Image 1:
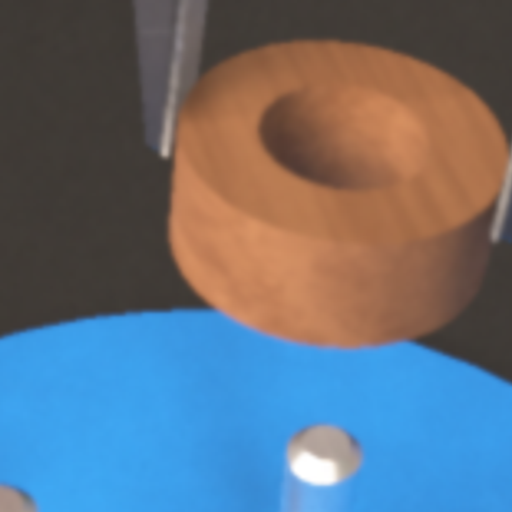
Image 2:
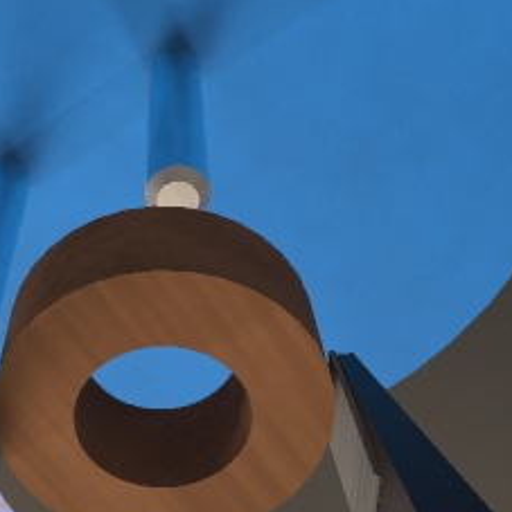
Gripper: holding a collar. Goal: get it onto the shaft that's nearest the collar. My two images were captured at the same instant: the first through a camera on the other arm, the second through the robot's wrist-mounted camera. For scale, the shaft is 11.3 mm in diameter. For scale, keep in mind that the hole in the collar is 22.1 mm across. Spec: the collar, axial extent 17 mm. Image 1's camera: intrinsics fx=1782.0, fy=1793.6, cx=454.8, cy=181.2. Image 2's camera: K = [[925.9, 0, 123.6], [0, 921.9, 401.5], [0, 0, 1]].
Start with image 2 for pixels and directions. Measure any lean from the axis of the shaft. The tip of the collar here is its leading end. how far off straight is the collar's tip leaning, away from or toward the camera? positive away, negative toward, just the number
+2°
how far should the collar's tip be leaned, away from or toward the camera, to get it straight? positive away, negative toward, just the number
-2°
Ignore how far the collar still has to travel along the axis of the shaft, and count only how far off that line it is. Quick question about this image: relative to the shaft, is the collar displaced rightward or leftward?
It's displaced leftward.
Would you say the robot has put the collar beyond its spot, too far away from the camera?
Yes
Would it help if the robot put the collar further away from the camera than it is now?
No
